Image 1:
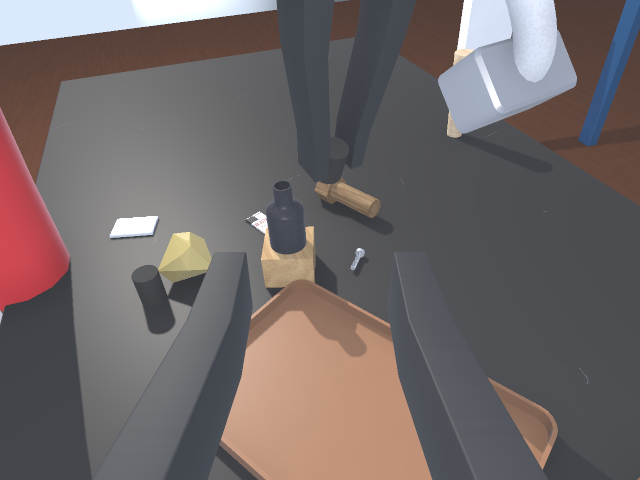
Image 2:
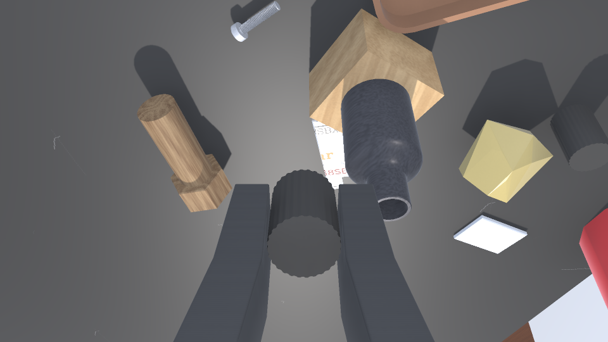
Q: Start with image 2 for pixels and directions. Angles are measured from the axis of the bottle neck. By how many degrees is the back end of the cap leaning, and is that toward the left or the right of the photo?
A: 3°, toward the right.
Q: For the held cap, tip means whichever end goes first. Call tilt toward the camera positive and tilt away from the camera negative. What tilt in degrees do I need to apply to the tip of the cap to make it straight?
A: +22°
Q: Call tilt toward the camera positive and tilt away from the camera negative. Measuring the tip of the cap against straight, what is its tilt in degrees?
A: -22°
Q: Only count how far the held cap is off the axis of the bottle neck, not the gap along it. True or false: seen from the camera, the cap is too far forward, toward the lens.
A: True
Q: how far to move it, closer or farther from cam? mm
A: farther, 18 mm
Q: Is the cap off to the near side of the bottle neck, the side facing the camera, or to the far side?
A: near
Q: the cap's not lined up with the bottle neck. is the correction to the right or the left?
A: to the right
